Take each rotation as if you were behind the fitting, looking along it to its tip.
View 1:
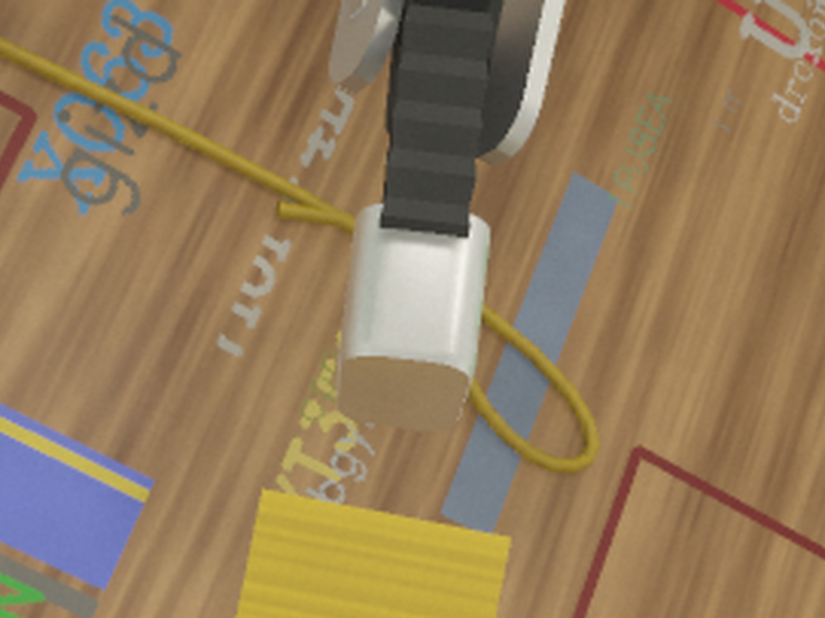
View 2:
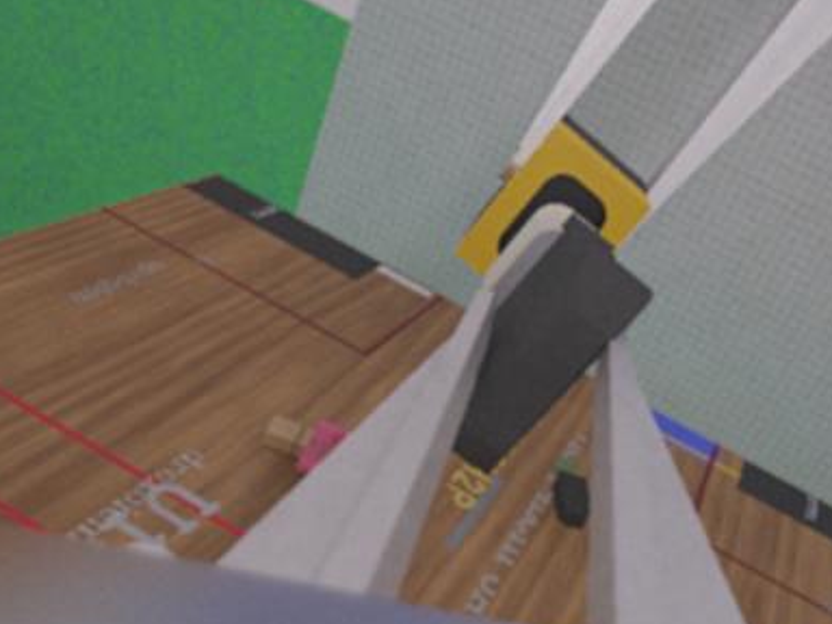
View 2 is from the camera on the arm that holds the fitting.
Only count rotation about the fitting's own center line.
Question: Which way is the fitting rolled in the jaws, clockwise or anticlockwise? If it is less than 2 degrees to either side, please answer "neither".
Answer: Clockwise

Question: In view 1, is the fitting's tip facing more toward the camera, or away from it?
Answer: Toward

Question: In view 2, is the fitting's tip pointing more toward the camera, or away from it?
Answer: Away
